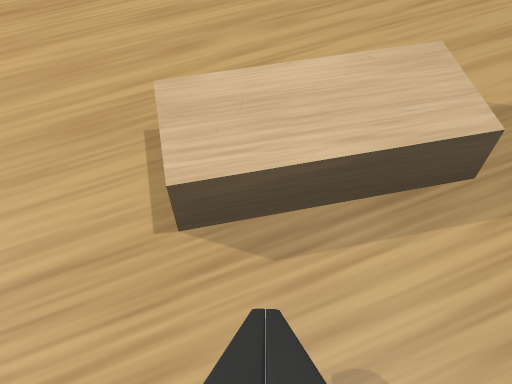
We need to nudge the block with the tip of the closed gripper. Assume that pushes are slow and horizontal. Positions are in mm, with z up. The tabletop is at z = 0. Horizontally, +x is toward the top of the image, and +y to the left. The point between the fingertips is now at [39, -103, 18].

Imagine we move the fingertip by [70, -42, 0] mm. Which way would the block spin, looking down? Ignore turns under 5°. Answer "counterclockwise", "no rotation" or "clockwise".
counterclockwise

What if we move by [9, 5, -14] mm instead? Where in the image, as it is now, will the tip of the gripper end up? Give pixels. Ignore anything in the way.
[246, 305]

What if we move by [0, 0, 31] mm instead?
[267, 262]

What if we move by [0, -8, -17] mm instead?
[293, 340]
